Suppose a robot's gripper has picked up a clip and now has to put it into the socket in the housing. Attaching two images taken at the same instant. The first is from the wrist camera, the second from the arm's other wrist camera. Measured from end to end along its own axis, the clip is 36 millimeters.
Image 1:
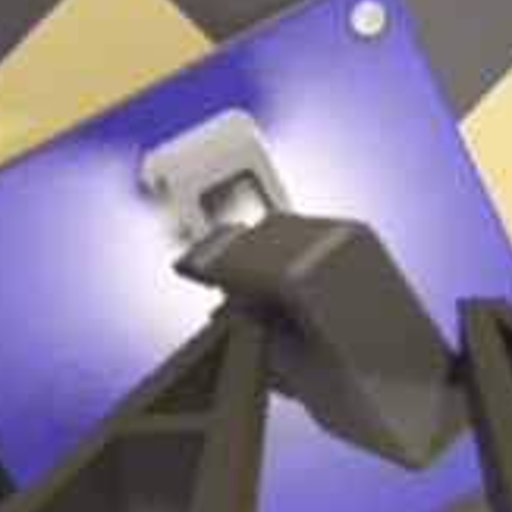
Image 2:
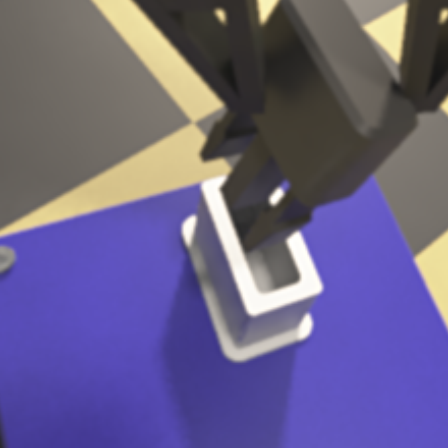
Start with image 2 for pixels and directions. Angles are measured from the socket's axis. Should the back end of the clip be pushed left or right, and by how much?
Left, 13°
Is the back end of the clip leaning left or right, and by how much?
Right, 13°
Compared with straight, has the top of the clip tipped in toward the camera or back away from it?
It has tipped 9 degrees back away from the camera.
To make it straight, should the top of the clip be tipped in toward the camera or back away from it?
It should be tipped 9 degrees in toward the camera.
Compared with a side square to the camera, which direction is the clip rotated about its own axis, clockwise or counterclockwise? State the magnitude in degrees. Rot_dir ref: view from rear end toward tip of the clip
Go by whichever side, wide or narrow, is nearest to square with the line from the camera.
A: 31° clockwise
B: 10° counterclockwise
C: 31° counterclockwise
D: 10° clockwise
A
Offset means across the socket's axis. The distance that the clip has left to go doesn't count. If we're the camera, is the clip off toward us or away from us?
toward us
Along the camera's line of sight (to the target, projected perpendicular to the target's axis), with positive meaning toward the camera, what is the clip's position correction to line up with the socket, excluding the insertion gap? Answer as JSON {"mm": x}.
{"mm": -3.6}
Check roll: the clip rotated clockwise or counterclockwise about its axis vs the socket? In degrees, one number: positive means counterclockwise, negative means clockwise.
6
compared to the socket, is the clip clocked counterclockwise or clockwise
counterclockwise
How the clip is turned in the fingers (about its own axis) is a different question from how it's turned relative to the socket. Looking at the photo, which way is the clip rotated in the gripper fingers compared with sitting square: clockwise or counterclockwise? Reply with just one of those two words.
counterclockwise
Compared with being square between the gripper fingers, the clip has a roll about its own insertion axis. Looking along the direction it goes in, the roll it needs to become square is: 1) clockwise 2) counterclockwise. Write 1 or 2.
1
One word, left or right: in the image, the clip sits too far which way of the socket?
left
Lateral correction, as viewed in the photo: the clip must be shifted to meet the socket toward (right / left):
Right
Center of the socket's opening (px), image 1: (259, 248)
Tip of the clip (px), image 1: (239, 305)
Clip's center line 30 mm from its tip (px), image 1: (360, 341)
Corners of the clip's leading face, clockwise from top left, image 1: (168, 265), (221, 222), (306, 343), (257, 385)
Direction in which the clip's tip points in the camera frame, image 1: [-0.45, -0.09, 0.89]
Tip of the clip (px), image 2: (242, 195)
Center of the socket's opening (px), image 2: (260, 235)
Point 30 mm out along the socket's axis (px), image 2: (291, 149)
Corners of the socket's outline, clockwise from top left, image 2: (218, 191), (262, 179), (304, 281), (258, 297)
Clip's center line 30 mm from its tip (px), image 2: (331, 81)
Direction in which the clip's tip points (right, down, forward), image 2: [-0.46, 0.61, 0.64]
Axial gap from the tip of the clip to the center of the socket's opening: 18.5 mm
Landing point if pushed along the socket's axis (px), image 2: (228, 244)
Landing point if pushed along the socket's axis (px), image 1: (218, 270)
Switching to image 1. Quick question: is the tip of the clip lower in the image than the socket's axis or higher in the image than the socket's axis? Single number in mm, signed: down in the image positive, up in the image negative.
2.7
